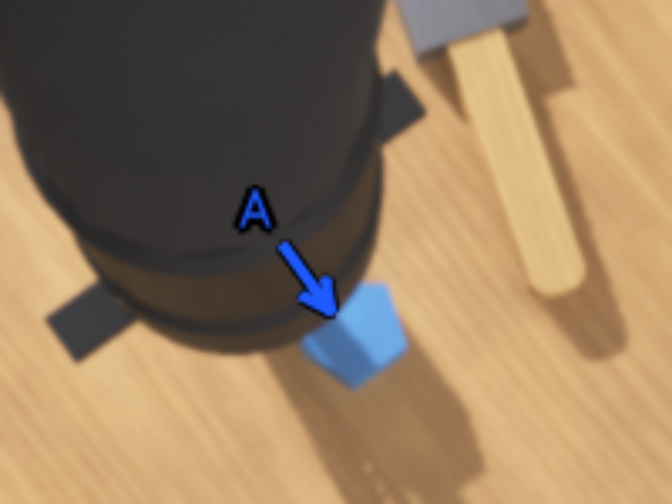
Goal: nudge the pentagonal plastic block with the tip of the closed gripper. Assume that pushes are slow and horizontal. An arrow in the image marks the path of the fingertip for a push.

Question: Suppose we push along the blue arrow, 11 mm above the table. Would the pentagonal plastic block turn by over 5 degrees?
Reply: No.
